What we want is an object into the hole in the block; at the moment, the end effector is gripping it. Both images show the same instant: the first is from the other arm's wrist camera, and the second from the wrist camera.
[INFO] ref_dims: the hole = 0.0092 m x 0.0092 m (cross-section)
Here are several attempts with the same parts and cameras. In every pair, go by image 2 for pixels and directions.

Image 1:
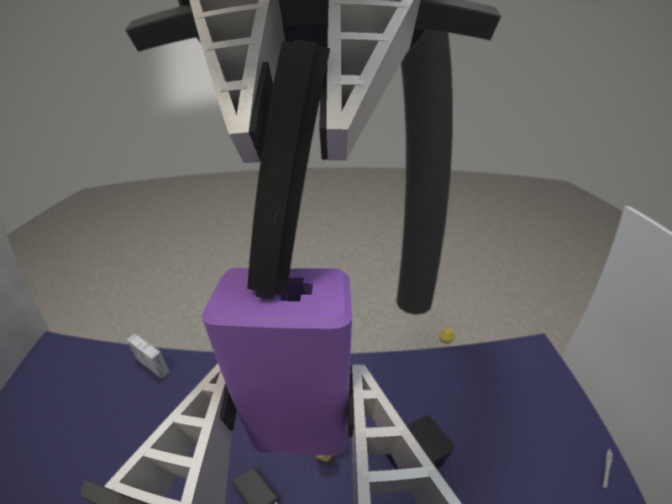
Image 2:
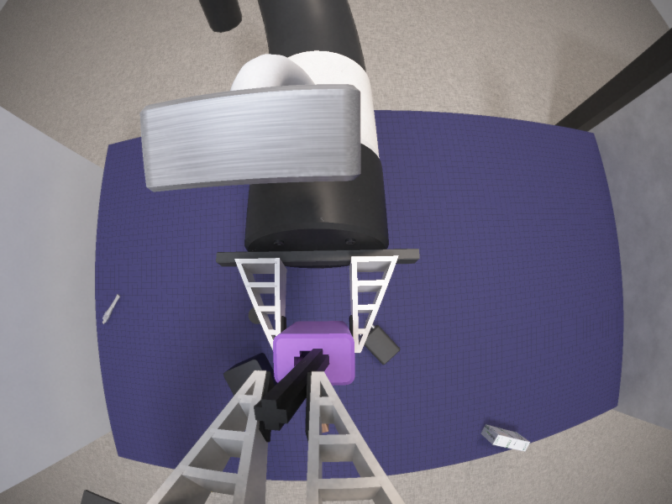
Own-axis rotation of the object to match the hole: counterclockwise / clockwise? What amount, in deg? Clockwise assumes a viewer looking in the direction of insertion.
1° clockwise

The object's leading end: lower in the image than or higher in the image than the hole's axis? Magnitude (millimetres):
1.5 mm higher

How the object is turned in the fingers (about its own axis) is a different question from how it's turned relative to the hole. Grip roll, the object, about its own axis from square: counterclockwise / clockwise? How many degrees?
2° counterclockwise

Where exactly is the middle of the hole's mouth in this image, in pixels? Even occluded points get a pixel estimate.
(305, 361)

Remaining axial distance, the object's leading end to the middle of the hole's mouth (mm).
1.2 mm

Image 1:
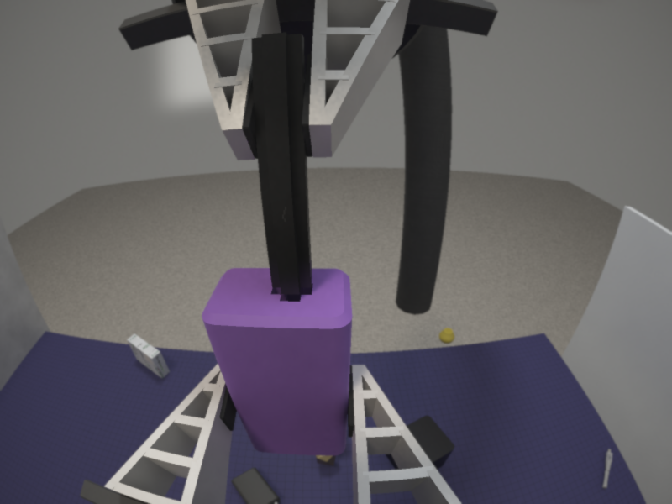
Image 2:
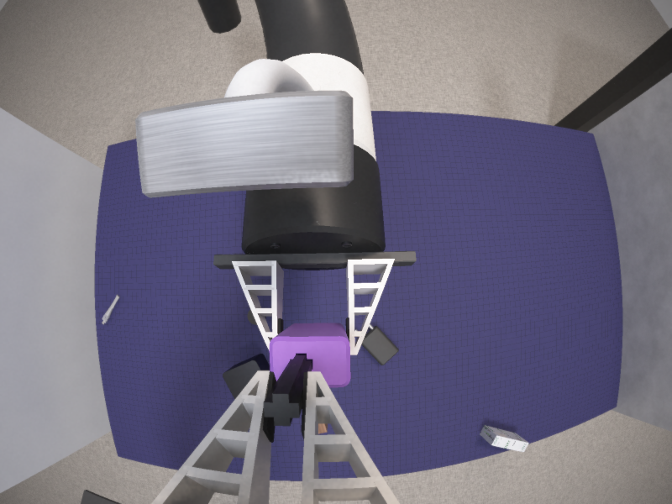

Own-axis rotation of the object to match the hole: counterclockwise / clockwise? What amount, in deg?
0°

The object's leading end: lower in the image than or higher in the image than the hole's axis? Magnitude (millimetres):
0.2 mm lower

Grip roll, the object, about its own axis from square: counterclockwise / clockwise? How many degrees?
0°

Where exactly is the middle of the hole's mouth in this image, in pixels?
(301, 364)

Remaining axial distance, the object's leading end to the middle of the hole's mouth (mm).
1.5 mm
